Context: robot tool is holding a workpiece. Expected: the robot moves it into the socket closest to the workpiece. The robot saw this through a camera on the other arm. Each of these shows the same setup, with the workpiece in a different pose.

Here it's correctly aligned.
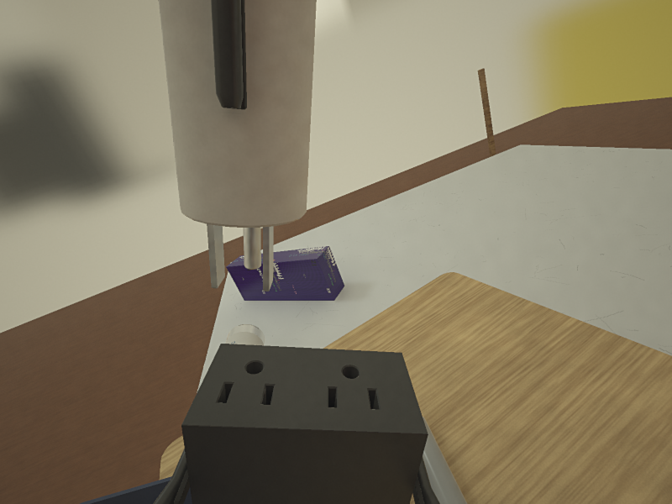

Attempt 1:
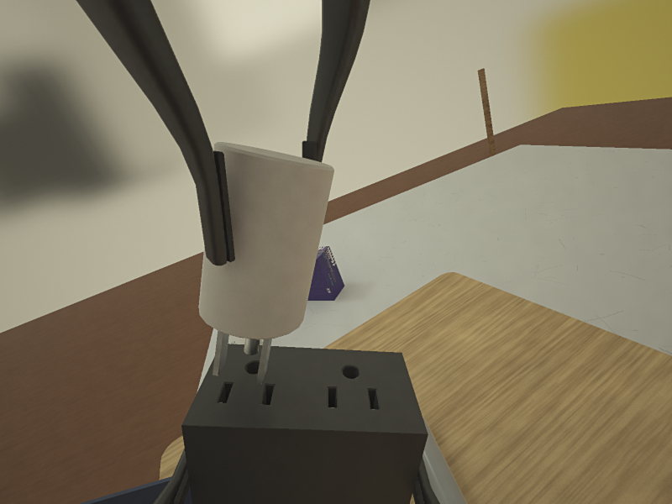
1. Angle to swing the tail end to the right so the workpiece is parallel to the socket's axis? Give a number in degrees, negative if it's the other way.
-8
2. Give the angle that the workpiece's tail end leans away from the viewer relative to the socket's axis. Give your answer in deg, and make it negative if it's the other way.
2
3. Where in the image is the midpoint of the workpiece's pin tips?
(245, 362)

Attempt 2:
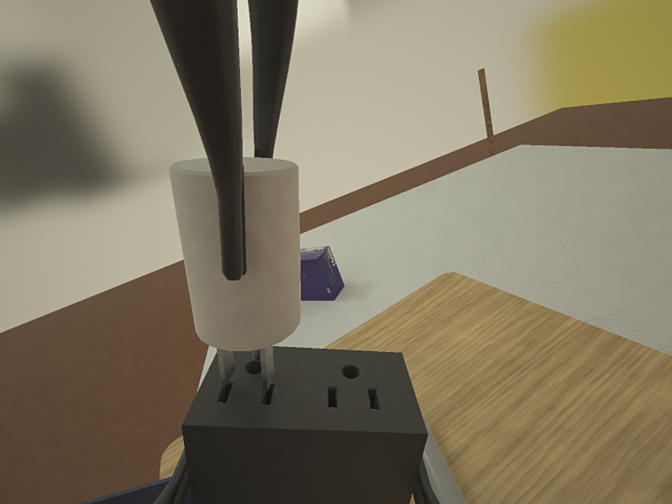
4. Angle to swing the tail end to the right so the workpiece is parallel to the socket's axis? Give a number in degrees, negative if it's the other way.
3
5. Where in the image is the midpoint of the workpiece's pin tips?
(254, 368)

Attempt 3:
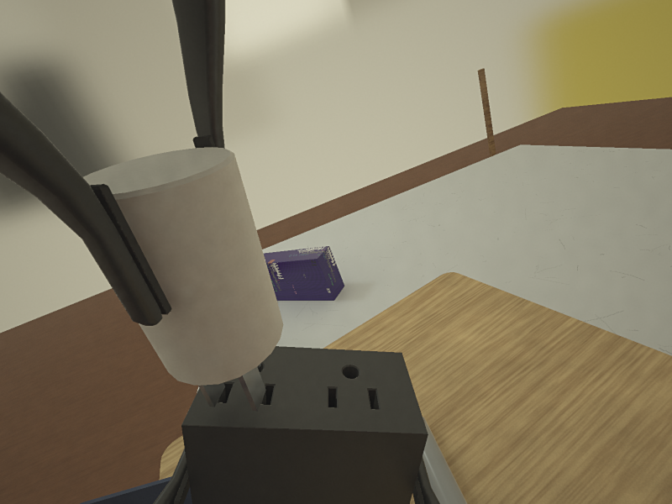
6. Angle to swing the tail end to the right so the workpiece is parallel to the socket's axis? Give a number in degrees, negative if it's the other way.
14
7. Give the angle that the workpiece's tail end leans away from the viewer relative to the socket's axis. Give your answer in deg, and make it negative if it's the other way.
-6
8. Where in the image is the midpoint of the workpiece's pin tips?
(246, 382)
